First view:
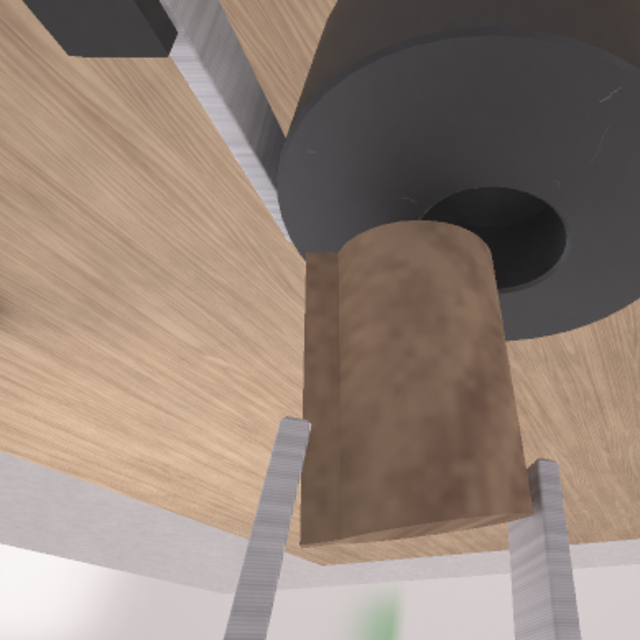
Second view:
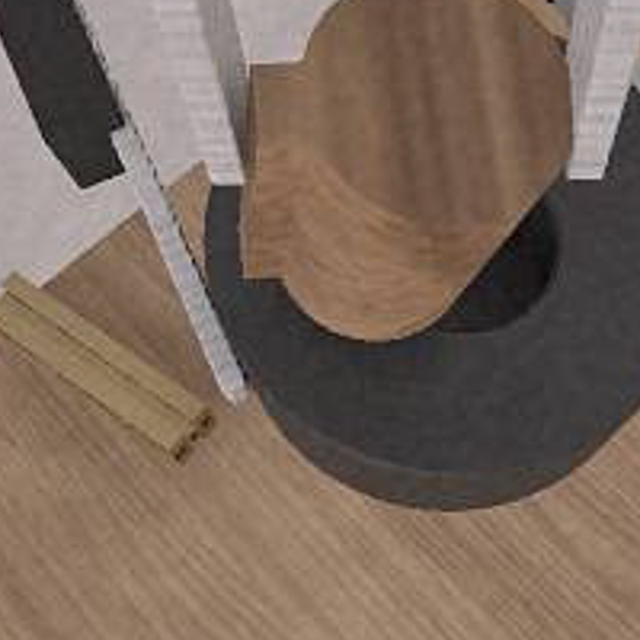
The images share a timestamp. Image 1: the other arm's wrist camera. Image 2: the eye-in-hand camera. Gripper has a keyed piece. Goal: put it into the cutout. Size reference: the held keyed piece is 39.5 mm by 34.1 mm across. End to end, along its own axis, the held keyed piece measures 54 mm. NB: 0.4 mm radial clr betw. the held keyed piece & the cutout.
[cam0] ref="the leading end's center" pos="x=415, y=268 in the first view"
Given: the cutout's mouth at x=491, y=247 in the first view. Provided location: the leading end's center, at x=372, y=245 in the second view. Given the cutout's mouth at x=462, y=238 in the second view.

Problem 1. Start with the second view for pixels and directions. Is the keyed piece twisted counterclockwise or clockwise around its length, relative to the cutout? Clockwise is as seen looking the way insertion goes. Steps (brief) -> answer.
Across its leading end, its midline runs from x=258, y=253 to x=481, y=238
Matched to the cutout, that would run from x=266, y=285 to x=472, y=208
So it's rolled about 17° clockwise
Answer: Clockwise
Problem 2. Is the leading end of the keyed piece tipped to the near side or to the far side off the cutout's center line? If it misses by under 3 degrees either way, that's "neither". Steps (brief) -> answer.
If it were straight, the keyed piece would be seen about 24° from end-on
It's seen about 22° from end-on
Its rear end leans 24 - 22 = 2° to the near side, so its leading end points to the far side
Answer: neither
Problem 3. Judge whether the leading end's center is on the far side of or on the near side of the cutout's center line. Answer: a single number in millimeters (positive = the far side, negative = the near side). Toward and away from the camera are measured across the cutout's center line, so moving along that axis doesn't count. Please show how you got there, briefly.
The second view: leading end at x=372, y=245, cutout at x=462, y=238
The first view: leading end at x=415, y=268, cutout at x=491, y=247
Let g be the gap along the axis, d the offset away from the second view's camera, and s the offset to the right in the second view
s ≈ -15.8 mm
In the second view it looks -3.6 mm out along the axis: 0.41 g + 0.91 d + 0.1 s = -3.6
In the first view it looks 4.5 mm out along the axis: 0.75 g - 0.58 d + 0.31 s = 4.5
Solving: g = 8.0 mm, d = -5.8 mm
Answer: -5.8
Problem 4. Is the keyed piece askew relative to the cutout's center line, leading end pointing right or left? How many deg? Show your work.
Leading end at x=372, y=245
50 mm back along its center line: x=436, y=107
If it were straight, that would be at x=363, y=82
The difference has a component of 73.8 px right
At about 8.1 px/mm, that's 73.8 / 8.1 = 9.1 mm
Its rear end leans asin(9.1 / 50) = 10° that way, so its leading end points left
Answer: Left, 10 degrees
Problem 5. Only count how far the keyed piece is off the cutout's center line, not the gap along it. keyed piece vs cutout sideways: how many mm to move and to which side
15.8 mm, right
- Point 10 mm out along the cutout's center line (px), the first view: x=491, y=281
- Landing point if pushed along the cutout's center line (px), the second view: x=374, y=263
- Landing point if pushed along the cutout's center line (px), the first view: x=418, y=241
